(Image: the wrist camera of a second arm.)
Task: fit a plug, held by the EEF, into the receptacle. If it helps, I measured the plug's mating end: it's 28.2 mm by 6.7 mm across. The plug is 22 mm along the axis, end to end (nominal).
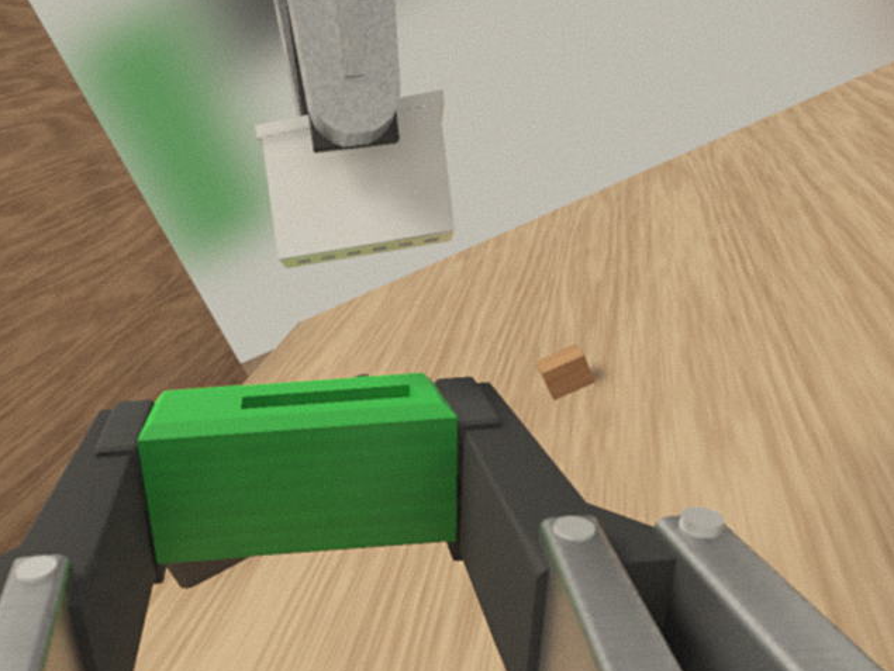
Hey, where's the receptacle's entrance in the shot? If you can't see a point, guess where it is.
(327, 396)
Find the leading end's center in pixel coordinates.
(366, 250)
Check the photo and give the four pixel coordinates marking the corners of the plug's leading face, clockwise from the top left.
(278, 260), (455, 231), (452, 241), (285, 269)
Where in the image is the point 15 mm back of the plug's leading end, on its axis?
(354, 157)
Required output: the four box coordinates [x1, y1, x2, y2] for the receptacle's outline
[240, 384, 416, 409]
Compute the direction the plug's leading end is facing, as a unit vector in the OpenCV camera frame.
[0.13, 0.99, 0.06]
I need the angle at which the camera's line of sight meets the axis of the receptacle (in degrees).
73°
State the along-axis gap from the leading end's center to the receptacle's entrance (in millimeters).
22.0 mm
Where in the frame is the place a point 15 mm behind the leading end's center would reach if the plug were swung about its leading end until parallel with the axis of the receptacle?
(363, 151)
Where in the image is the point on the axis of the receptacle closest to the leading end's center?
(319, 260)
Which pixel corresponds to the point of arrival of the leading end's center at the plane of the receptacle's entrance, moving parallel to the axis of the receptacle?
(371, 381)
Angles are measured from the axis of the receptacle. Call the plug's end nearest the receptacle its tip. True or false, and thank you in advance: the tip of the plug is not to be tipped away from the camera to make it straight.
False
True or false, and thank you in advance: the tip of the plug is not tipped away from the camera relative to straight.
True
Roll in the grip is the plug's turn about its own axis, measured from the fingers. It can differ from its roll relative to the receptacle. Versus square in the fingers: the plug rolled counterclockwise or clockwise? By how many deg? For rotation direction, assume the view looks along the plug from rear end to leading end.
Clockwise, 10°
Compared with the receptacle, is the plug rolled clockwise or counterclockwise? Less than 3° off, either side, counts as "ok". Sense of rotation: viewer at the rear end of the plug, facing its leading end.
Clockwise
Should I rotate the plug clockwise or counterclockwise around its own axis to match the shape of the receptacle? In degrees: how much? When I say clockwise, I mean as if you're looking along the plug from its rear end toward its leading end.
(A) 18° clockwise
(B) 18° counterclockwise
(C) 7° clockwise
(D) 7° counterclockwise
D
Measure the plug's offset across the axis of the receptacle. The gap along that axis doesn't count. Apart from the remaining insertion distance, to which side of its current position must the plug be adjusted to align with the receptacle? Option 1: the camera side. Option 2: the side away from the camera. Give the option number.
1
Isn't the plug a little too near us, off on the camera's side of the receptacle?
No
